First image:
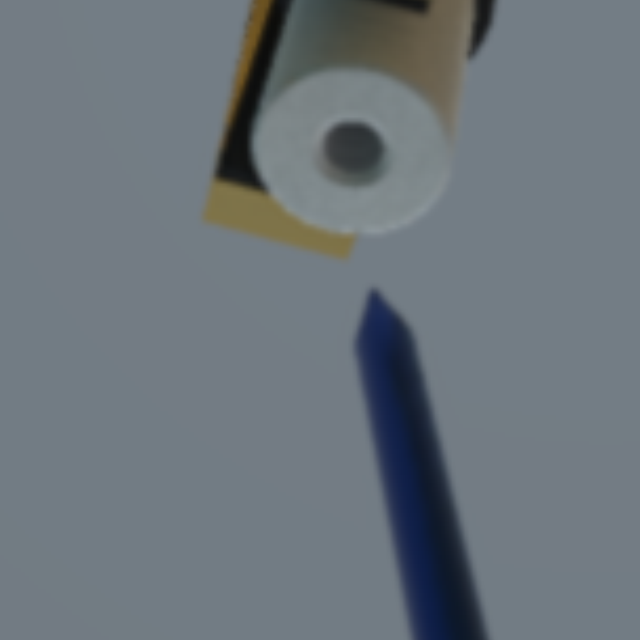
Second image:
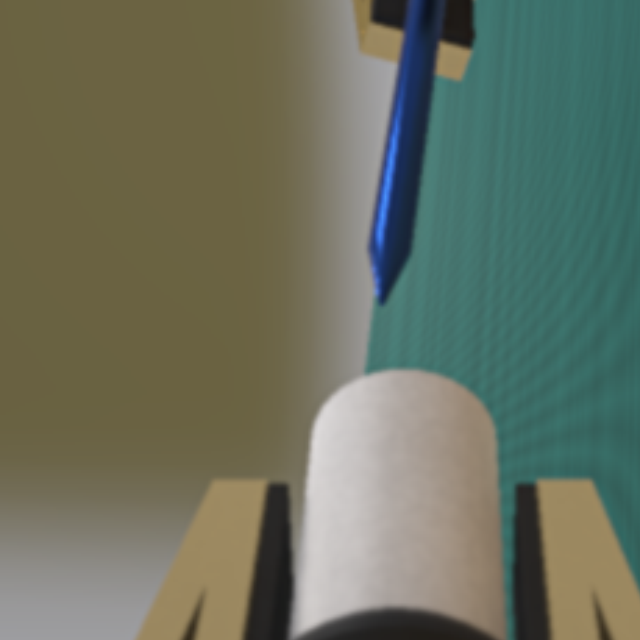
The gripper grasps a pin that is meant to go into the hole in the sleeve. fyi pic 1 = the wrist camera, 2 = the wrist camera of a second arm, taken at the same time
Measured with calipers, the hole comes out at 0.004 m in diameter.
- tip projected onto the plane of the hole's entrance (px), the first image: [392, 190]
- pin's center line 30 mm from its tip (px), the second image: [418, 54]
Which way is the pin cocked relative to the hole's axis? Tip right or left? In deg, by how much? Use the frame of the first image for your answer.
left, 13°
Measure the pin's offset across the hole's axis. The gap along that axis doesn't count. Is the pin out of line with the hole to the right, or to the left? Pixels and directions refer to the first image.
right
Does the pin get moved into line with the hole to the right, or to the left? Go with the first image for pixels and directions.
left
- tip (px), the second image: [381, 303]
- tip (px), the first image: [373, 291]
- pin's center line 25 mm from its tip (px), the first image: [435, 573]
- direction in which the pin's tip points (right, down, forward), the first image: [-0.22, -0.38, 0.90]
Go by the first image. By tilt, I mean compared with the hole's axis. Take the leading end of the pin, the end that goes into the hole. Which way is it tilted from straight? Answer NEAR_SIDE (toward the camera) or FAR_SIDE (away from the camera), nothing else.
FAR_SIDE
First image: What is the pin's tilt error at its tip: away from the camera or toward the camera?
The tip is off by 4° away from the camera.
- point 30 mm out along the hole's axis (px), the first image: [283, 458]
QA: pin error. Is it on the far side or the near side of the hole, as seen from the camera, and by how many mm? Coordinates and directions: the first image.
Far side, 2 mm
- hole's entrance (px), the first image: [352, 152]
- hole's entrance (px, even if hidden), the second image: [404, 439]
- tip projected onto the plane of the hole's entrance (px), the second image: [375, 403]
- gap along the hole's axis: 11 mm
